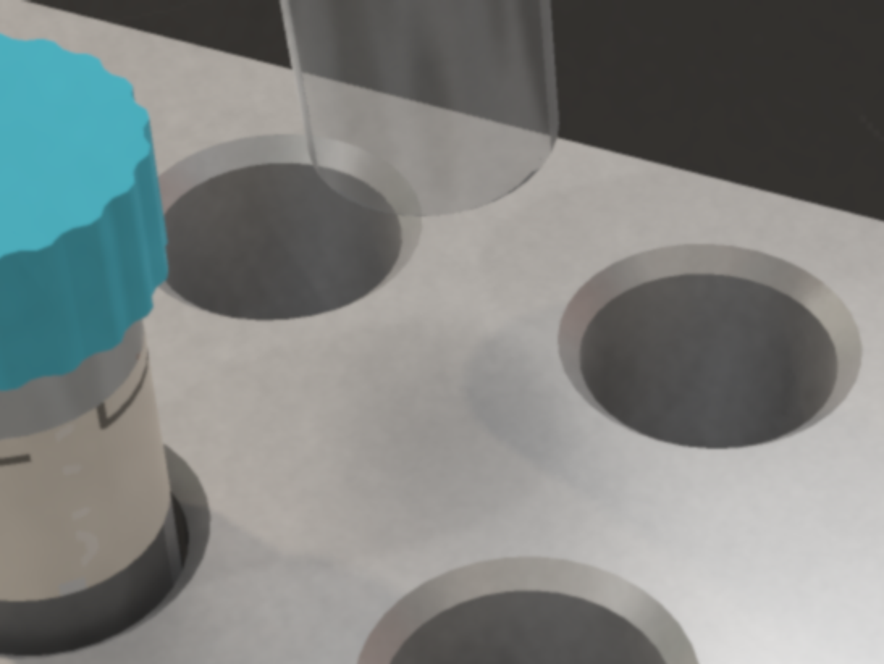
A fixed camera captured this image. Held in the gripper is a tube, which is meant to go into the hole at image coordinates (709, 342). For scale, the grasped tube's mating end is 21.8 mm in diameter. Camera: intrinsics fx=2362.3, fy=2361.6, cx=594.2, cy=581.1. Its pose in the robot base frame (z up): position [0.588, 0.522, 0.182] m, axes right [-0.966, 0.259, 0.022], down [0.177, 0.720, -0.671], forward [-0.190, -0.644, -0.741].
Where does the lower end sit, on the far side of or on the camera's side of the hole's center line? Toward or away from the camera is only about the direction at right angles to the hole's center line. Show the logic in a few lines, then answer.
Lower end at (433, 137), hole at (709, 342)
Gap along the axis ≈ 19.3 mm
Pushed straight in, it lands at (439, 306)
Its miss has a component of 29.4 px away from the camera
Scale that way ≈ 7.27 px/mm
Offset = 29.4 / 7.27 = 4.0 mm
So: far side
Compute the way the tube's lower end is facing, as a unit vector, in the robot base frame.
[-0.08, -0.05, -1.00]
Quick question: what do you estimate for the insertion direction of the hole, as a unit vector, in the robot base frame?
[0.00, 0.00, -1.00]
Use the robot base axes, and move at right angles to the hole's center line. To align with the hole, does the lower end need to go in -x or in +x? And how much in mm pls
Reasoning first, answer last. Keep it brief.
Move right ≈ 24.9 mm, along [-0.96, 0.27, 0.00]
Move away from the camera ≈ -4.0 mm, along [-0.27, -0.96, 0.00]
x: 24.9 × -0.96 + -4.0 × -0.27 = -22.8 mm
So: -x, 22.8 mm
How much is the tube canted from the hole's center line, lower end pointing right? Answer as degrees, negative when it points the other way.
+4
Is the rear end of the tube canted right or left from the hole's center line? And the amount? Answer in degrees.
left, 4 degrees
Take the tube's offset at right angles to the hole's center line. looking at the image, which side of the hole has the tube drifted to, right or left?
left
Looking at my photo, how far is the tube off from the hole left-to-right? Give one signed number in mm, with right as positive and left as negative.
-24.9 mm
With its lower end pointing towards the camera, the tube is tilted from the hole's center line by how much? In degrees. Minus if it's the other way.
-4
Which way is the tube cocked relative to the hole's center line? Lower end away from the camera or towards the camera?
away
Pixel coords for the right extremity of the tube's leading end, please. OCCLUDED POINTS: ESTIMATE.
(546, 134)
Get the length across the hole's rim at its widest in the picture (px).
260 px
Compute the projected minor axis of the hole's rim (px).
174 px
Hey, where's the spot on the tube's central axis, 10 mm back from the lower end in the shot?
(422, 45)
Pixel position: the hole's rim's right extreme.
(839, 344)
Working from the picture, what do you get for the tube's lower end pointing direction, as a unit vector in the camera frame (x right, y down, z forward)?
[0.04, 0.61, 0.79]
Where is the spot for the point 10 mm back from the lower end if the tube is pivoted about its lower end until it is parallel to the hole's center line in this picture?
(430, 40)
